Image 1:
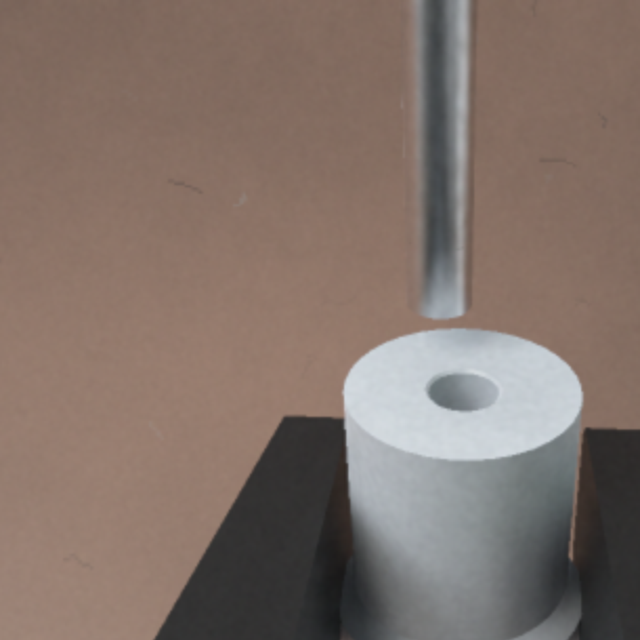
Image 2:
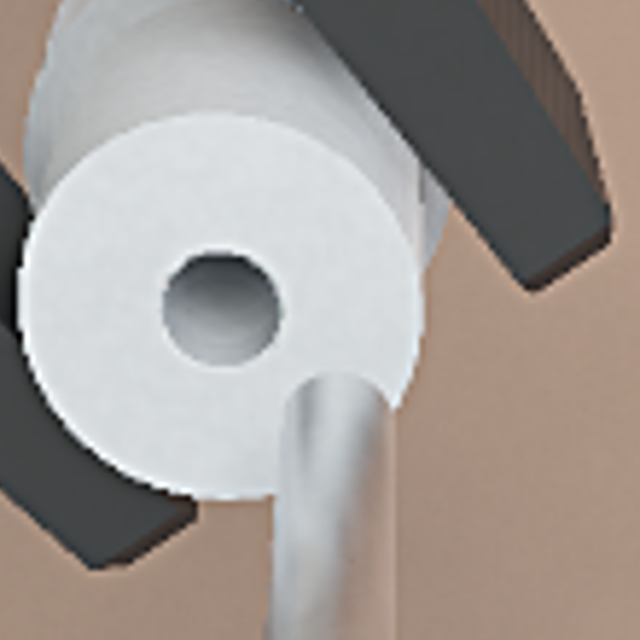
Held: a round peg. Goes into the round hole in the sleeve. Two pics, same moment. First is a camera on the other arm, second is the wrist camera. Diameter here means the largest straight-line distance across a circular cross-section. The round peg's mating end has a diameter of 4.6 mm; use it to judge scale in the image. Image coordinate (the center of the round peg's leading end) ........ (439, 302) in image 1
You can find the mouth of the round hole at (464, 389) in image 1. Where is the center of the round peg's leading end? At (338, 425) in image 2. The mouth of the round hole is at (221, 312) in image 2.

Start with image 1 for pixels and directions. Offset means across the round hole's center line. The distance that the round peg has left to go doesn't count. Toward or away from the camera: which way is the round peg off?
Away from the camera
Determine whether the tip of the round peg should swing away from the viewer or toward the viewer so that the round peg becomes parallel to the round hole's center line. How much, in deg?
0 deg
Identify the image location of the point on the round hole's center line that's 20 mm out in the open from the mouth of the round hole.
(467, 97)
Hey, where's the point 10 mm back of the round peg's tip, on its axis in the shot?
(439, 164)
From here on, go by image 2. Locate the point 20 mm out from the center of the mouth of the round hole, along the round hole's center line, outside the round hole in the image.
(196, 511)
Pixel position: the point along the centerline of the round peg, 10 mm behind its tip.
(334, 527)
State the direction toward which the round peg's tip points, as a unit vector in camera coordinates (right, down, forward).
[-0.04, -0.54, 0.84]
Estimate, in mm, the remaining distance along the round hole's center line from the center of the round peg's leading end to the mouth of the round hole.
3.6 mm
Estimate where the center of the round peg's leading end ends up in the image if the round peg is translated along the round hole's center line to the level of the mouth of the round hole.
(339, 393)
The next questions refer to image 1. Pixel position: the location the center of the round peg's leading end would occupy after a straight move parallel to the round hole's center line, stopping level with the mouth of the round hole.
(439, 346)
